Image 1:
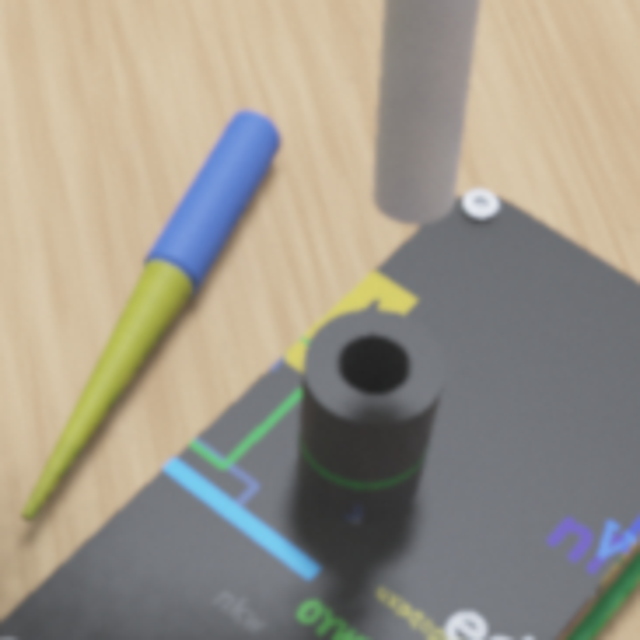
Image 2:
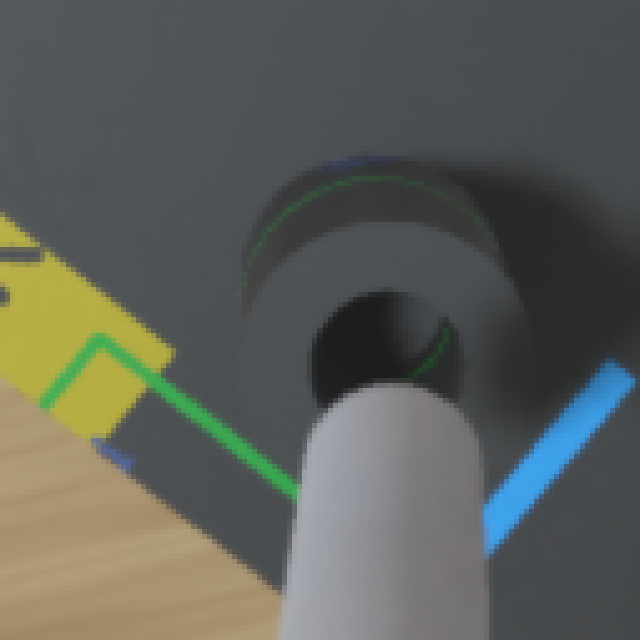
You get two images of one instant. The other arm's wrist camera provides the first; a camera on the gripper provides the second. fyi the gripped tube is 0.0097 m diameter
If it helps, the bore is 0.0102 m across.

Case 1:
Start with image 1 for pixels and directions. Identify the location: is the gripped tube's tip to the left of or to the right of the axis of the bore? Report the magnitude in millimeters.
right, 1.6 mm
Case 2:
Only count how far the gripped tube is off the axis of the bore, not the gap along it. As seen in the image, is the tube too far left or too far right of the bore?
Too far right
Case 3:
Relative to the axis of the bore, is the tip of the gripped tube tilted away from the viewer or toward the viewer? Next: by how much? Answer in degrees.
toward, 3 deg
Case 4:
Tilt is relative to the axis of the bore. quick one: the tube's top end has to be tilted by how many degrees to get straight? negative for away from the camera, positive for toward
+3°
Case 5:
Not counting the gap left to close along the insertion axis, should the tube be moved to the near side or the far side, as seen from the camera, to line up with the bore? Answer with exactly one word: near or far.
near
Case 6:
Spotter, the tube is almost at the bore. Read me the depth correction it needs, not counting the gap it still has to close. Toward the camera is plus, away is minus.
+1.3 mm
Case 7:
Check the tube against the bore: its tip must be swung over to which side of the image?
Left
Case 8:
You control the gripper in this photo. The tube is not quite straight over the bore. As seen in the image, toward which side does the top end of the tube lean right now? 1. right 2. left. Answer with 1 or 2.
2
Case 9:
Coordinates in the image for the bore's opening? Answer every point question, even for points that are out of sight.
(374,364)
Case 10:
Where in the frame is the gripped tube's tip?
(413,194)
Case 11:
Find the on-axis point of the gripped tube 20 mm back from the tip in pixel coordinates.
(427,46)
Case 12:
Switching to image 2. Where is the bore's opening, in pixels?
(387,367)
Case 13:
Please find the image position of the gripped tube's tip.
(393,470)
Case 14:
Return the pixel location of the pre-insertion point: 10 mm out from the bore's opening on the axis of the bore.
(394,405)
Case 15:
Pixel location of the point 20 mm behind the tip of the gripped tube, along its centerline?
(386,597)
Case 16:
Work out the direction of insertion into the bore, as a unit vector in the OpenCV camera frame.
[0.00, -0.15, 0.99]
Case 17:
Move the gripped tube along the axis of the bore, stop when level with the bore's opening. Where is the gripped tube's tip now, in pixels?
(370,340)
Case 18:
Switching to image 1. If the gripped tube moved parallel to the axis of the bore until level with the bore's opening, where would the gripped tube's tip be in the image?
(387,358)
